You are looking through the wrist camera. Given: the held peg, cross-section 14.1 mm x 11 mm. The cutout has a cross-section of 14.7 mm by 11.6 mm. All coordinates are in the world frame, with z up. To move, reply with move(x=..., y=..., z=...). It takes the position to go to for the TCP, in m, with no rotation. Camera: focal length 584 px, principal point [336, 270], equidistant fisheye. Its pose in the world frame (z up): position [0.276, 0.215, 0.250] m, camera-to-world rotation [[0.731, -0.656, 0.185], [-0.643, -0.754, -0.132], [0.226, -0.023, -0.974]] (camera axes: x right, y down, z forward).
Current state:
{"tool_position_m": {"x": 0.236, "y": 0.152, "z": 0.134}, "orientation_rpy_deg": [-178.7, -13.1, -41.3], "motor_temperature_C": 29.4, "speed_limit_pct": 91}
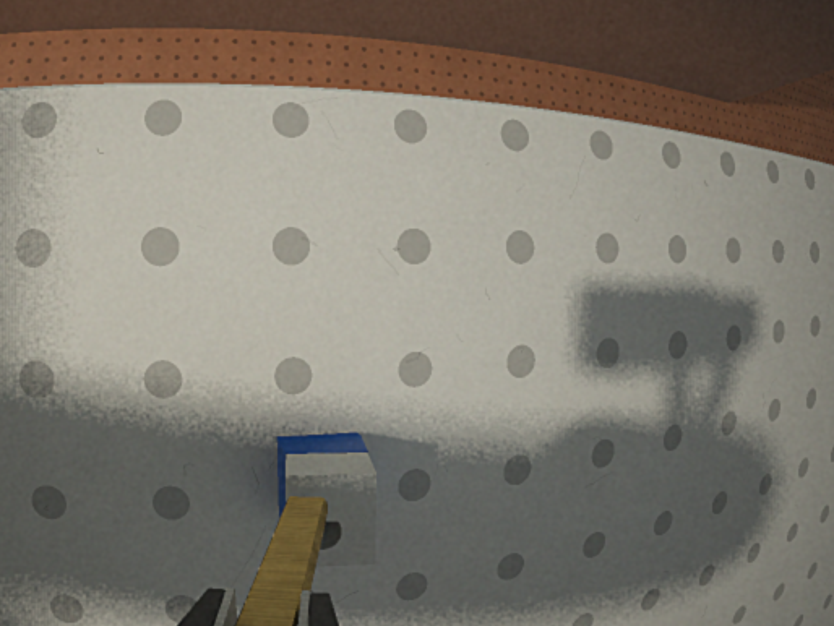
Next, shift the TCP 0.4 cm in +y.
move(x=0.236, y=0.156, z=0.134)
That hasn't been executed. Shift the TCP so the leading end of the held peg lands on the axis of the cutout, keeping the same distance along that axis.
move(x=0.230, y=0.137, z=0.135)
